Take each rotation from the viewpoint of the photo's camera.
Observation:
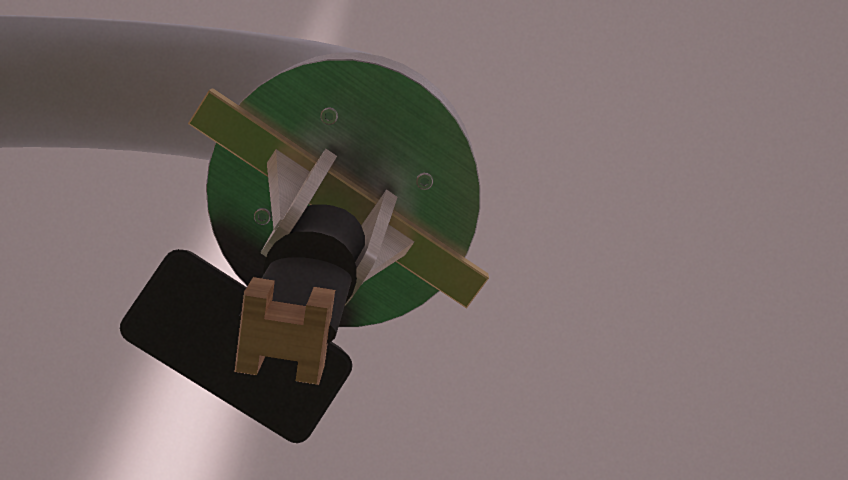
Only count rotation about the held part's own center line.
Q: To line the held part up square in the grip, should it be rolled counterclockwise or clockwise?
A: Clockwise
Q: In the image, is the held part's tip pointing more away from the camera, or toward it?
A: Toward
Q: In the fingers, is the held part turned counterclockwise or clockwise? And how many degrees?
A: Counterclockwise, 25°
